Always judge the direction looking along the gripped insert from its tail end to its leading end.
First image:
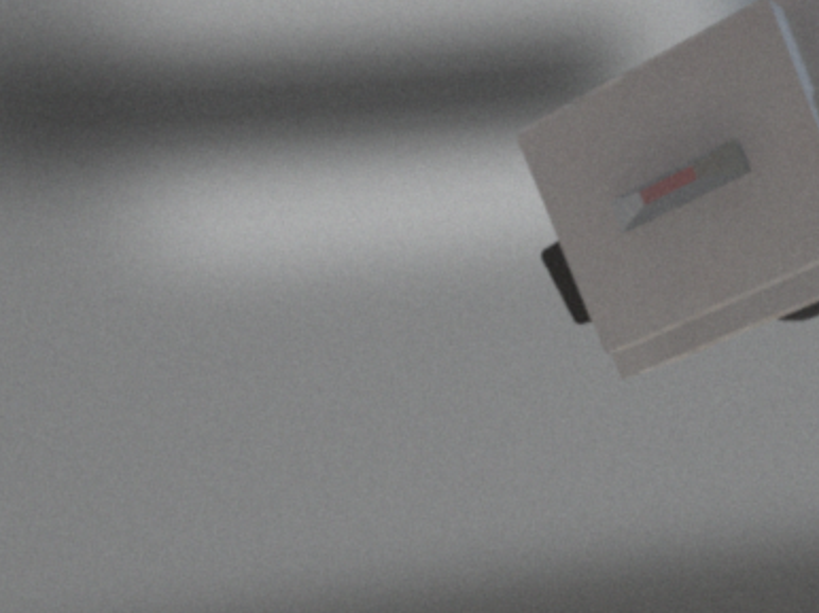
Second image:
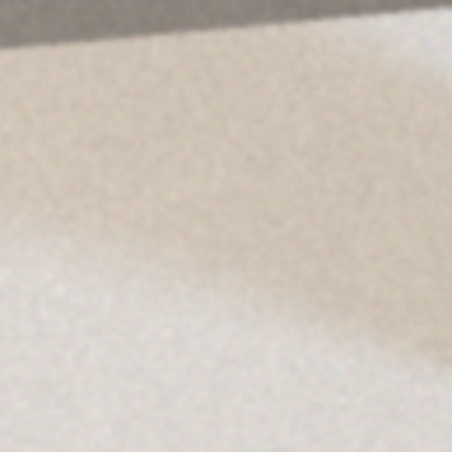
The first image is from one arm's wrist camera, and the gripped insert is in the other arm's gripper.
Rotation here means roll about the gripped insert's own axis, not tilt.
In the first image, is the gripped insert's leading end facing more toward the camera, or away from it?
toward

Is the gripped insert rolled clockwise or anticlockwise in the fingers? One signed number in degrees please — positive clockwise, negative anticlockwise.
-5
